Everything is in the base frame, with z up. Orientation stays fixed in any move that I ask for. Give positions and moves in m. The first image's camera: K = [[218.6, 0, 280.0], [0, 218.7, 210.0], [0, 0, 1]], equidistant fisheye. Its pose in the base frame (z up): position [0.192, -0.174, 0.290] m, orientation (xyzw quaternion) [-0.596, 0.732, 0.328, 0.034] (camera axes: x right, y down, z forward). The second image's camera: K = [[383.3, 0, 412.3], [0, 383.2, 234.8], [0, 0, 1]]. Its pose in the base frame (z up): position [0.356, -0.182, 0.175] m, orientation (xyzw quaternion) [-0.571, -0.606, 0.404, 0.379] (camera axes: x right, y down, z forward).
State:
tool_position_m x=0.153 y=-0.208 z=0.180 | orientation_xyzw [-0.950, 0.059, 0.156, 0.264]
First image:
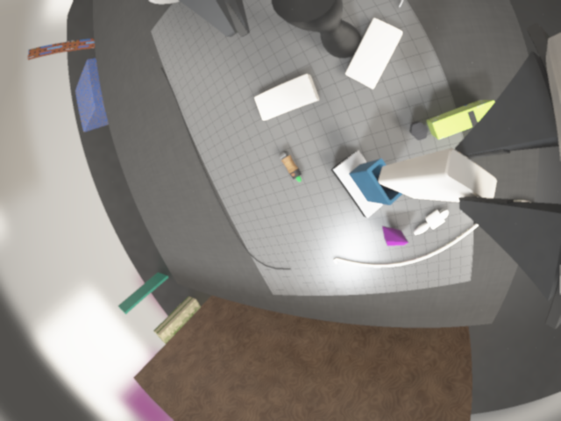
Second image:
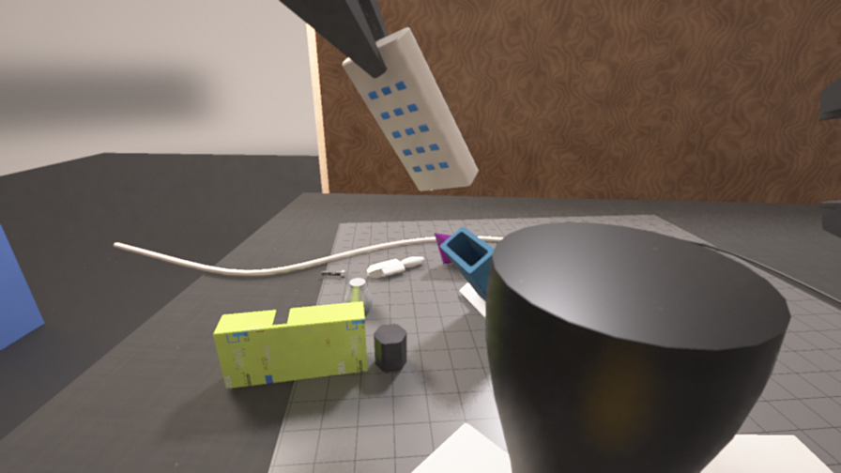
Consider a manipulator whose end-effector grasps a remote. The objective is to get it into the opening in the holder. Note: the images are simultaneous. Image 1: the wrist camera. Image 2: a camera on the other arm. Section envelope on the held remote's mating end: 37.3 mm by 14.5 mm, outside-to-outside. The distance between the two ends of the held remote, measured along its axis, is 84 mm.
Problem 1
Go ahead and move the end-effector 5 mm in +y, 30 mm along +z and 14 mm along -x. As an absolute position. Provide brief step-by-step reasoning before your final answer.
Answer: Now at x=0.153 y=-0.208 z=0.180
Move by x=-0.014 y=0.005 z=0.030
x: 0.153 - 0.014 = 0.139
y: -0.208 + 0.005 = -0.203
z: 0.180 + 0.030 = 0.210
So: x=0.139 y=-0.203 z=0.210
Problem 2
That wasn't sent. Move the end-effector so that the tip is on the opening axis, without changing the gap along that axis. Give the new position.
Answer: x=0.150 y=-0.221 z=0.172
